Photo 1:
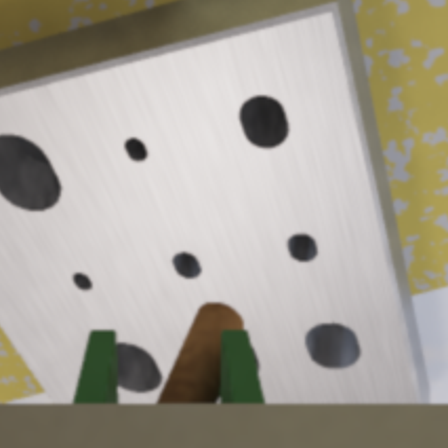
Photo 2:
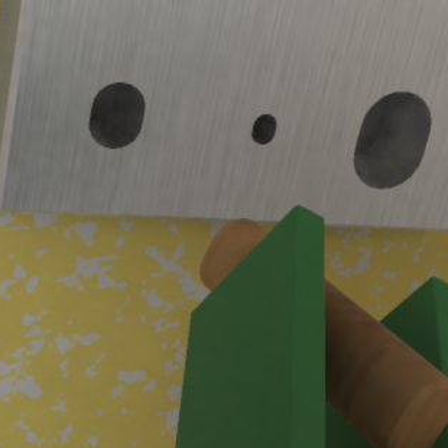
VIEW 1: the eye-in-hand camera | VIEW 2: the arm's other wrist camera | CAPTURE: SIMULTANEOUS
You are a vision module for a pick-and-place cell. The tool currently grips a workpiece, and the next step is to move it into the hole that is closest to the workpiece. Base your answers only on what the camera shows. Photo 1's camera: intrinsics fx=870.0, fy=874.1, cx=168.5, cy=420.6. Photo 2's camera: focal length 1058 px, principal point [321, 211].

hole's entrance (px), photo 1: [264, 122]
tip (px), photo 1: [221, 322]
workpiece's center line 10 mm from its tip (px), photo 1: [200, 372]
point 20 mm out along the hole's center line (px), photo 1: [250, 190]
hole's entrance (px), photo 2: [117, 115]
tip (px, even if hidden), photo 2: [229, 252]
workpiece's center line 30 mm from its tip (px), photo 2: [376, 382]
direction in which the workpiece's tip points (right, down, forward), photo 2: [-0.56, -0.41, 0.72]
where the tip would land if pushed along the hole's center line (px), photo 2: [122, 113]
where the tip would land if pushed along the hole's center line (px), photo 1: [261, 125]
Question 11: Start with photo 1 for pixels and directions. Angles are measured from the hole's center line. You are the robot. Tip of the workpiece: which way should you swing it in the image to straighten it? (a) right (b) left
b
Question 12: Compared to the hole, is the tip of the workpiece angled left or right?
Right.
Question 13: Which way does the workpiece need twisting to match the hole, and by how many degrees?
Counterclockwise, 20°
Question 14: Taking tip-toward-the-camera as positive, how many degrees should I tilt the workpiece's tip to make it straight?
-5 degrees
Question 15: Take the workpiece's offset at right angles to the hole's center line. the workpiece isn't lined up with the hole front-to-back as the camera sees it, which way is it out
back, away from the camera
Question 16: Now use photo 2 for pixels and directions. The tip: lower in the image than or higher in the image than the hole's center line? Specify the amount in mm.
higher, 0.3 mm
